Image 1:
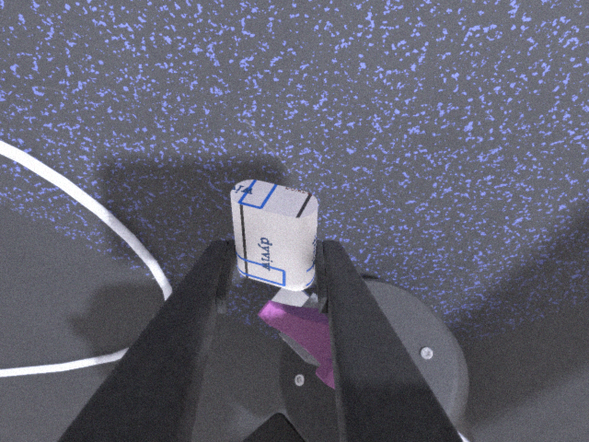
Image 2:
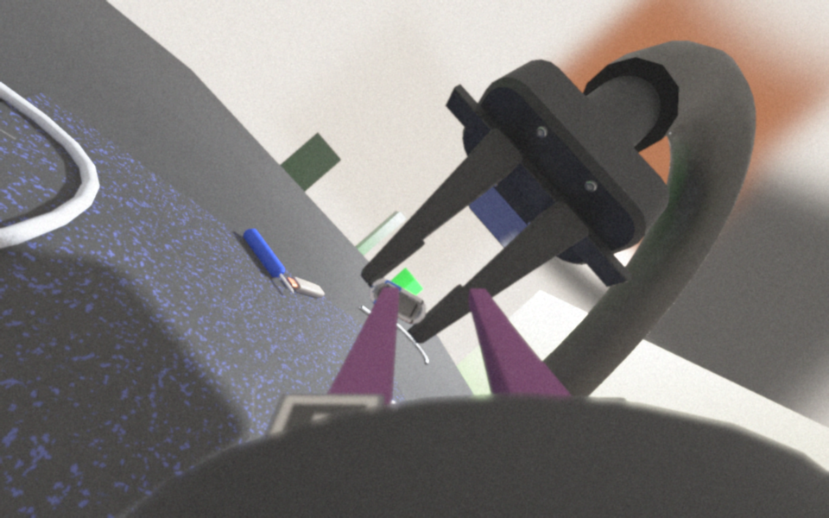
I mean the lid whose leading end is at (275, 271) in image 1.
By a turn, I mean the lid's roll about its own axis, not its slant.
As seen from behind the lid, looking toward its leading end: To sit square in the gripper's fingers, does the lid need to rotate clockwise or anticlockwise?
Anticlockwise
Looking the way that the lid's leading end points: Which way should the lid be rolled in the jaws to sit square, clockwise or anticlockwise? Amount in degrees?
21 deg anticlockwise
